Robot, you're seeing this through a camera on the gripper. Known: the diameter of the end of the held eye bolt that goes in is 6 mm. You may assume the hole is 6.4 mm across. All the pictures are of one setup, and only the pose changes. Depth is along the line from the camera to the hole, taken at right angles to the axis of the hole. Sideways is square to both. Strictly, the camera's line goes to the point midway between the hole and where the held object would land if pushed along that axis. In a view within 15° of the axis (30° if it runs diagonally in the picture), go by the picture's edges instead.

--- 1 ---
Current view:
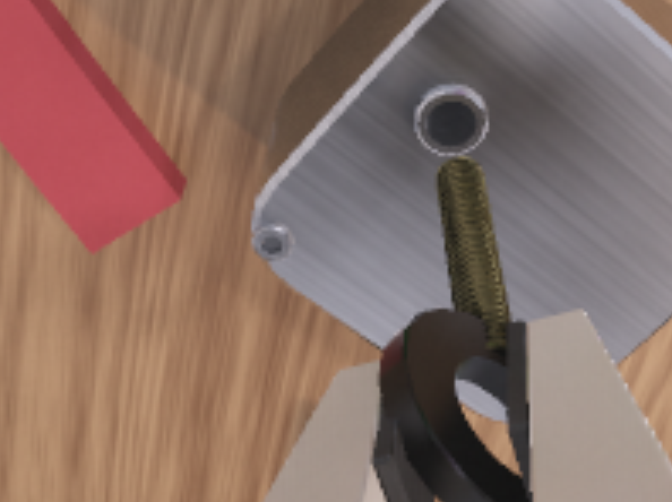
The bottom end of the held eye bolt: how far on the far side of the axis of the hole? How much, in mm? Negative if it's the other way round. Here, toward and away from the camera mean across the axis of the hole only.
2.6
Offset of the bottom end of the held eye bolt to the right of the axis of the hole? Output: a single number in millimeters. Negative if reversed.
0.5
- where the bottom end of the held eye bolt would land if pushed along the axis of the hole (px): (457, 142)
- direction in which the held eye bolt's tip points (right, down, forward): [-0.15, -0.63, 0.76]

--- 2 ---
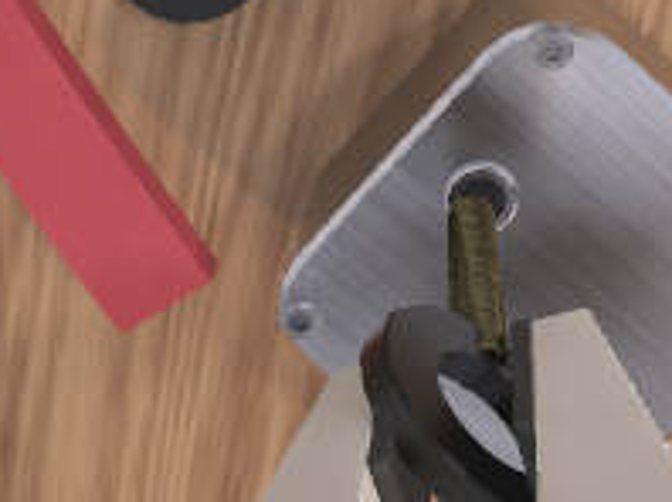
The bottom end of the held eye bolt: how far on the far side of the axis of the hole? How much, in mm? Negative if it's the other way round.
0.8
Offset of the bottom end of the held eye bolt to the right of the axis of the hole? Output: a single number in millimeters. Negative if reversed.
-1.3
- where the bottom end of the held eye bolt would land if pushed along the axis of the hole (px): (470, 207)
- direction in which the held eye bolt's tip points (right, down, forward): [-0.08, -0.50, 0.86]

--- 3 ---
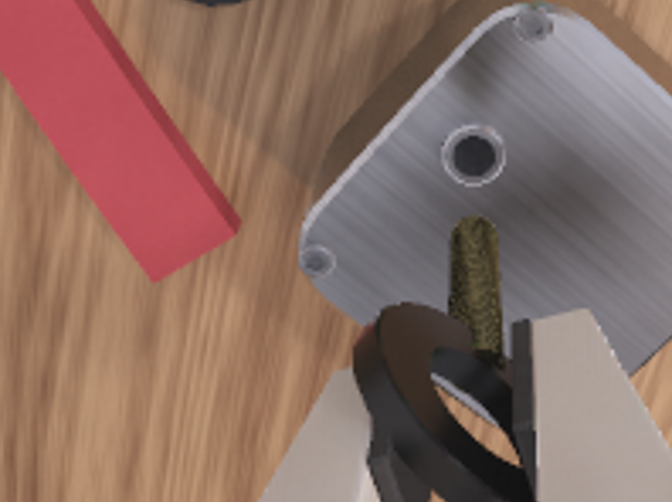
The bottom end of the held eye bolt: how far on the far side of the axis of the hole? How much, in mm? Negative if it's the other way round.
0.0
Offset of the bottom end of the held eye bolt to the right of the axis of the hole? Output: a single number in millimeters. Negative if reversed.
0.0
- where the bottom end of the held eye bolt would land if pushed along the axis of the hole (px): (473, 156)
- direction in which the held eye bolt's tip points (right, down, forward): [-0.06, -0.44, 0.90]

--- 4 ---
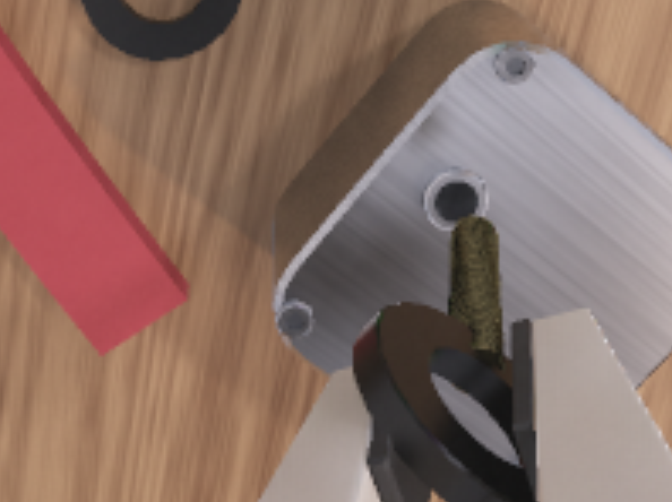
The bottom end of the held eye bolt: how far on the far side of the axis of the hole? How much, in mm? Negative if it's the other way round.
-4.0
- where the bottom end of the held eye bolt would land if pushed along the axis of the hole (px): (448, 177)
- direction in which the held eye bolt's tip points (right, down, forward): [-0.06, -0.44, 0.90]

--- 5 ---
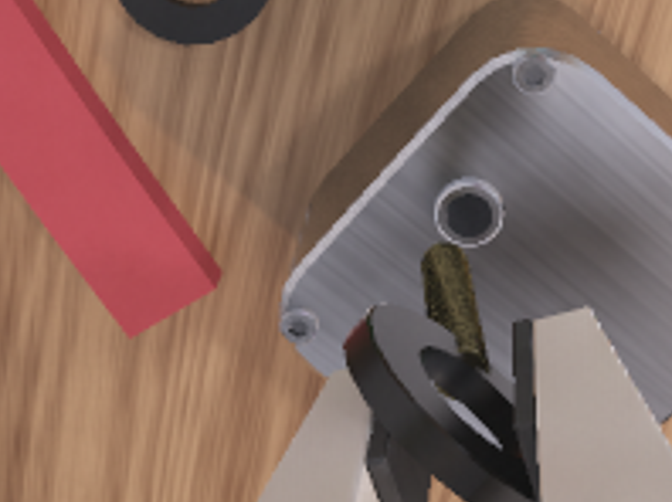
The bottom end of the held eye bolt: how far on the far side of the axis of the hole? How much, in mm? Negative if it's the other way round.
1.4
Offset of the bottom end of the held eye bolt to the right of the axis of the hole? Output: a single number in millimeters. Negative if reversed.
-3.0
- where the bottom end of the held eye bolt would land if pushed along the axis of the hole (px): (446, 224)
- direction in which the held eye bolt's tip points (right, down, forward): [-0.13, -0.35, 0.93]

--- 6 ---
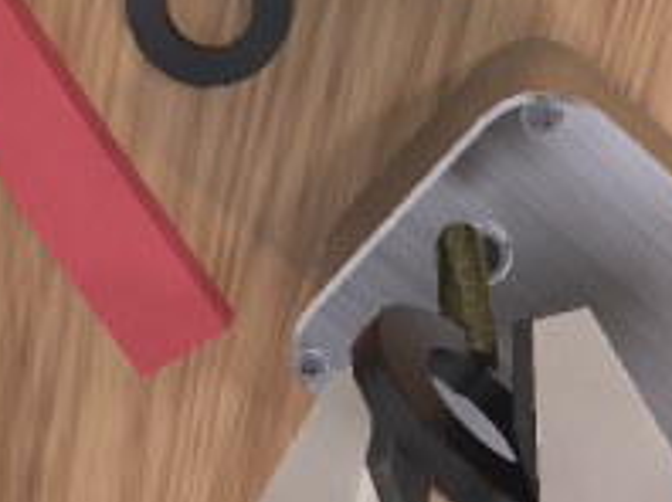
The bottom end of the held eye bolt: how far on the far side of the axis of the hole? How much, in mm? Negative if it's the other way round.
-6.8
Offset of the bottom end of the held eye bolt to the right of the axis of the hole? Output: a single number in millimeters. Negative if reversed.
-2.5
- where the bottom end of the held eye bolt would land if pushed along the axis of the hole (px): (461, 208)
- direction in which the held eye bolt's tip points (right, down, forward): [-0.10, -0.42, 0.90]

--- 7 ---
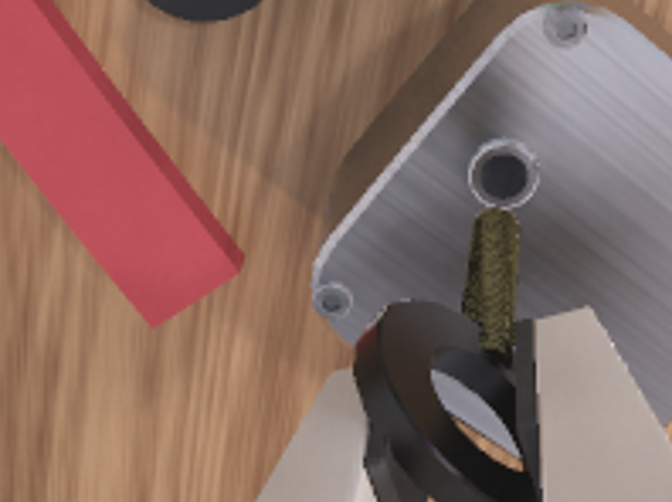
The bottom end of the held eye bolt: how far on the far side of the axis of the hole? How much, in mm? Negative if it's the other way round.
2.7
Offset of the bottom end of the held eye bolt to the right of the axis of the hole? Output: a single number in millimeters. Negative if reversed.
-1.7
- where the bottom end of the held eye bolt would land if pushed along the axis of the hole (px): (493, 197)
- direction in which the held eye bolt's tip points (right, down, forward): [0.01, -0.46, 0.89]
